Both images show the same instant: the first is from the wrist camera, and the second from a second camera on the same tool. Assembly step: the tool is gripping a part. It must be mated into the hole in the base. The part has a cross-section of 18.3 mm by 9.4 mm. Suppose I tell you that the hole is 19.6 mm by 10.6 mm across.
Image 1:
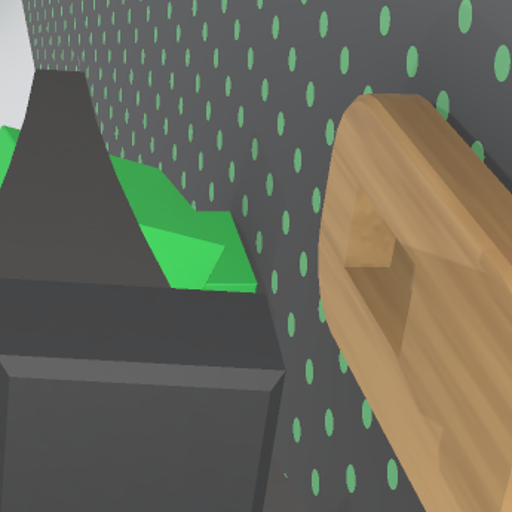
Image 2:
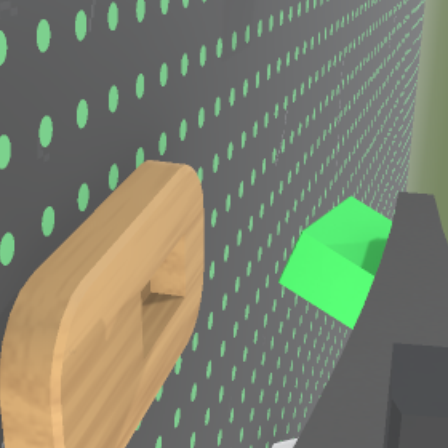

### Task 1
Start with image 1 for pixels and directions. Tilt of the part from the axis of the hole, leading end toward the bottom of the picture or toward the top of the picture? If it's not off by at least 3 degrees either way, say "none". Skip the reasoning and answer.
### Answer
down
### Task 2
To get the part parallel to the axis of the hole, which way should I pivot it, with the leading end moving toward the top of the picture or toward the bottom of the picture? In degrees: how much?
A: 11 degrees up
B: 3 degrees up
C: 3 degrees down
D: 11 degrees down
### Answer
A
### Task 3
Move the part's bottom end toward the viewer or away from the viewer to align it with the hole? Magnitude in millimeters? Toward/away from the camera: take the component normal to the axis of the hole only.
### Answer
16 mm toward
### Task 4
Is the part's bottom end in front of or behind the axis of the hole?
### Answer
behind
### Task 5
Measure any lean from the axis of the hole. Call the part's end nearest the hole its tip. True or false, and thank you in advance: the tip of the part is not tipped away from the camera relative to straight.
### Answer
False
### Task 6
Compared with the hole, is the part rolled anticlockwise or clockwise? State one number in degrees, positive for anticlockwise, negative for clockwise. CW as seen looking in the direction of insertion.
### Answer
-1
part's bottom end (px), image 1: (174, 241)
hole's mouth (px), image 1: (378, 267)
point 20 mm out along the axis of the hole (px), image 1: (193, 266)
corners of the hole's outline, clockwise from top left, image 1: (358, 182), (417, 267), (398, 359), (344, 267)
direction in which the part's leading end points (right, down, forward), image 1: [0.85, 0.21, 0.49]
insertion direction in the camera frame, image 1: [0.99, 0.01, 0.13]
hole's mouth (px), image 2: (164, 294)
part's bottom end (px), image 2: (315, 236)
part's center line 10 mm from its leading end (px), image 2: (370, 271)
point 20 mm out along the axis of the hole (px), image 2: (303, 311)
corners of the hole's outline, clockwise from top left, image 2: (184, 233), (185, 296), (143, 360), (140, 291)
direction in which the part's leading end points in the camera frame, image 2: [-0.84, -0.53, 0.09]
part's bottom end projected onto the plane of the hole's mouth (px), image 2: (194, 222)
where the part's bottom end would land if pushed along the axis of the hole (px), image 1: (331, 241)
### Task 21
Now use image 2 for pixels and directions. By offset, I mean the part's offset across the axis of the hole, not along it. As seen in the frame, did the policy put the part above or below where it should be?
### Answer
Above
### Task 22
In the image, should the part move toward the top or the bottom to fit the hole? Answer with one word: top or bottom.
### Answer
bottom
